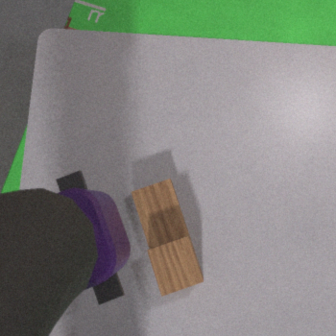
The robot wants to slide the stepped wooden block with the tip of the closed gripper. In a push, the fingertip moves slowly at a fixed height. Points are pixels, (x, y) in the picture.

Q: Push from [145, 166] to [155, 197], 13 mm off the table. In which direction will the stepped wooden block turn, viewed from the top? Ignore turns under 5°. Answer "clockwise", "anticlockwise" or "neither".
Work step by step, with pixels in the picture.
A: In the picture, it goes mostly down.
The center of mass is at [169, 243].
The push's line passes through the center of mass.
Pushing down, through the center of mass, slides it with almost no turn.
Answer: neither
